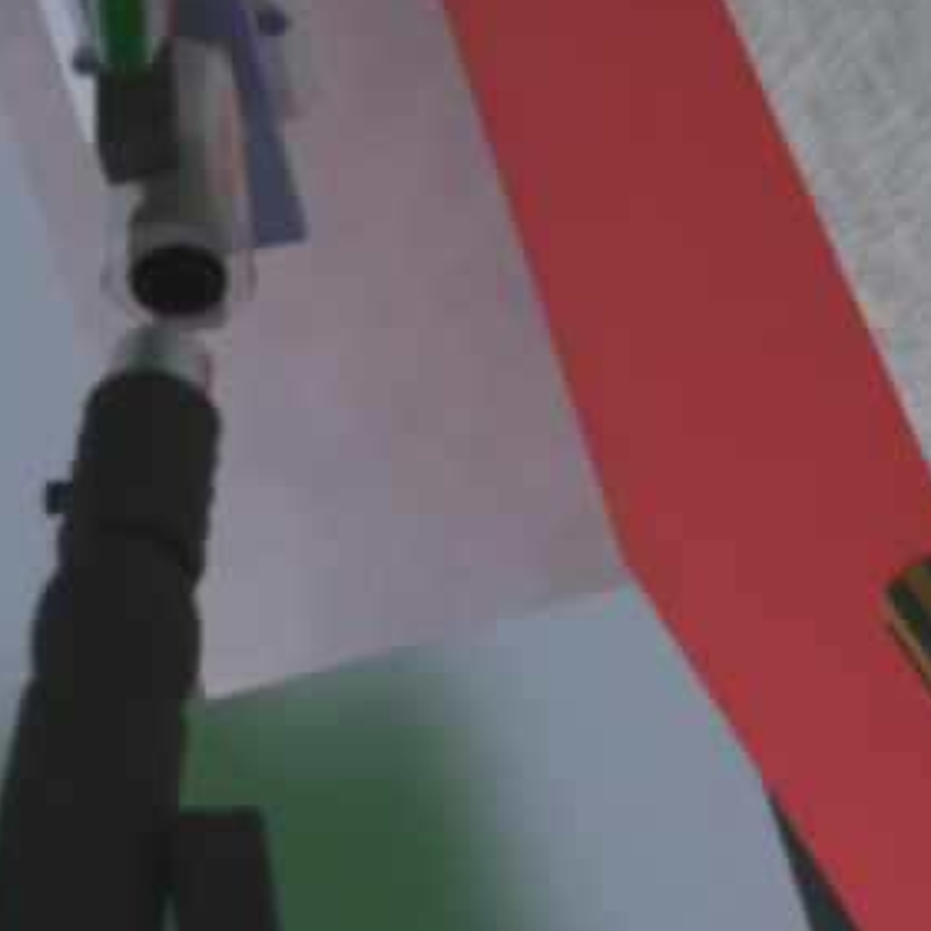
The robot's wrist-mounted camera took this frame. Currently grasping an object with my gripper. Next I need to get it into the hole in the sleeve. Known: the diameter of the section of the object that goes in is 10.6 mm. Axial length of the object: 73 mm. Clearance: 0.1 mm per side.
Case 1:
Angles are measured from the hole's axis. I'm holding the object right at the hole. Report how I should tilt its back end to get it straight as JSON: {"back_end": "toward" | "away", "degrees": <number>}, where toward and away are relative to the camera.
{"back_end": "away", "degrees": 3}
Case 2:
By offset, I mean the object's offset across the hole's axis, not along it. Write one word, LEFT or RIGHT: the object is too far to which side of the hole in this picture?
LEFT
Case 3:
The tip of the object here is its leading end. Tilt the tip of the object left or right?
Left
